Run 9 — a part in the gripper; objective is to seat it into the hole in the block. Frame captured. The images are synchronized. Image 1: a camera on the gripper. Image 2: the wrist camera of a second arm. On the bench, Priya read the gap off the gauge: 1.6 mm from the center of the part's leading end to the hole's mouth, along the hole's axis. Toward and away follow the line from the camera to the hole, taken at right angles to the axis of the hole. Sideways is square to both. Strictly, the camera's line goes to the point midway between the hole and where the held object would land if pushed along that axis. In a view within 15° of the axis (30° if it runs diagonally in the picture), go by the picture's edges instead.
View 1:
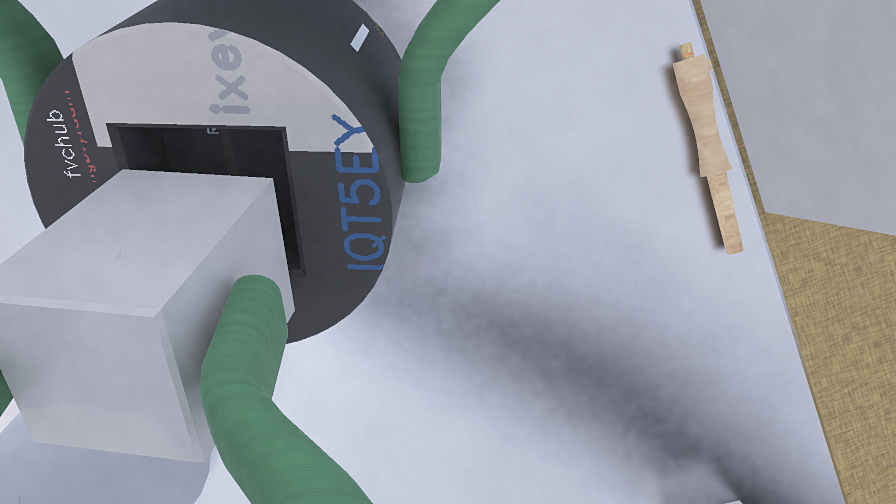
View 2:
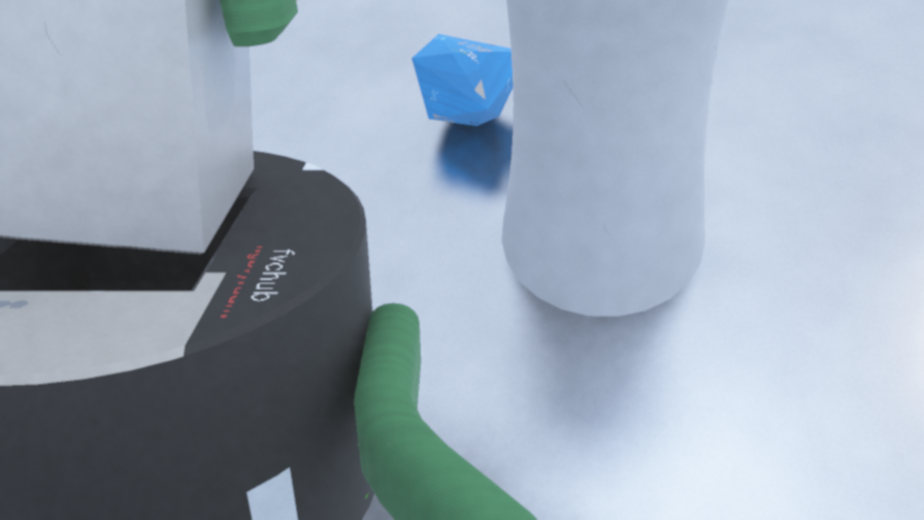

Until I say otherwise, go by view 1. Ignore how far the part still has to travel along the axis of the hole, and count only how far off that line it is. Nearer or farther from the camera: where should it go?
nearer
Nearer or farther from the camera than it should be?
farther
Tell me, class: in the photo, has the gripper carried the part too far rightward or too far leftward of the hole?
It has carried it too far rightward.
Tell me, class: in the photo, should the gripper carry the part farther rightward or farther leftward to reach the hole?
It should carry it farther leftward.
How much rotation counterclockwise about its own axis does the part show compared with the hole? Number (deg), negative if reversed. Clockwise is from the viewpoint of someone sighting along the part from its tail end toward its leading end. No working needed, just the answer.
1
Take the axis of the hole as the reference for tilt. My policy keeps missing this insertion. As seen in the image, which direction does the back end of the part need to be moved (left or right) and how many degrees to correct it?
Right, 5 degrees
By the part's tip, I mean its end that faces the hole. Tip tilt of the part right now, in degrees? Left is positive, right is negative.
-5°
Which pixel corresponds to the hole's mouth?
x=211, y=205
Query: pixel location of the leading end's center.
x=214, y=240
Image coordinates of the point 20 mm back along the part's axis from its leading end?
x=154, y=309
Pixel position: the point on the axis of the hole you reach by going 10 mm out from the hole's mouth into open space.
x=190, y=236
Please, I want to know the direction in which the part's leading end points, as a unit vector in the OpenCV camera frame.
[0.17, -0.52, 0.84]
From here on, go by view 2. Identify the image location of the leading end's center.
x=134, y=201
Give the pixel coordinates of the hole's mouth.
x=118, y=232
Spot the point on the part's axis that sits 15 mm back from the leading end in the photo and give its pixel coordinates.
x=121, y=94
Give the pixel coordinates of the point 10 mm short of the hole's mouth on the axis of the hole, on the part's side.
x=99, y=160
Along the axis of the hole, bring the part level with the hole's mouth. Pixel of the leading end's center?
x=137, y=212
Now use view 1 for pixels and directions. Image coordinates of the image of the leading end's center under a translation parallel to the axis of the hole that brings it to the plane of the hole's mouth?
x=217, y=235
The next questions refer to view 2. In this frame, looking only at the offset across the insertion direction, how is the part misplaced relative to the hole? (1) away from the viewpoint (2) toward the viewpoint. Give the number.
1
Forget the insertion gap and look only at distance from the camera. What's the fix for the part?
Move it toward the camera.
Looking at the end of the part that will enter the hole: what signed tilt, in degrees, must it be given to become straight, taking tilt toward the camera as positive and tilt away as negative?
3°
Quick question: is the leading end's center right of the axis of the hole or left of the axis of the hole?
right
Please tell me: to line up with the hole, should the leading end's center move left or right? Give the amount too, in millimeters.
3 mm left
